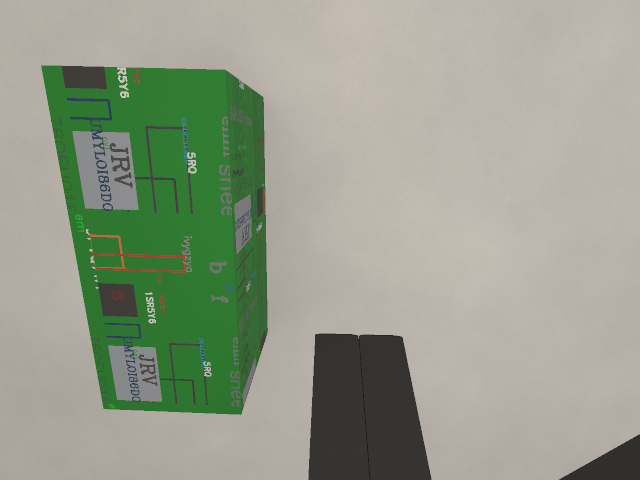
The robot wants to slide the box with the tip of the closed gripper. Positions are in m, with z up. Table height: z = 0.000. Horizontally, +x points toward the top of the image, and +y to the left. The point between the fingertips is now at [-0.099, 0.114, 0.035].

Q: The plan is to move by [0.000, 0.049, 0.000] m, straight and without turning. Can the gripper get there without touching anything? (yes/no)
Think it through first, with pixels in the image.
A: Path of the gripper's tip: [355, 353] to [203, 351]
Height above the table: 0.035 m to 0.035 m
After 0.022 m, a finger hits the box at [241, 333].
Answer: no
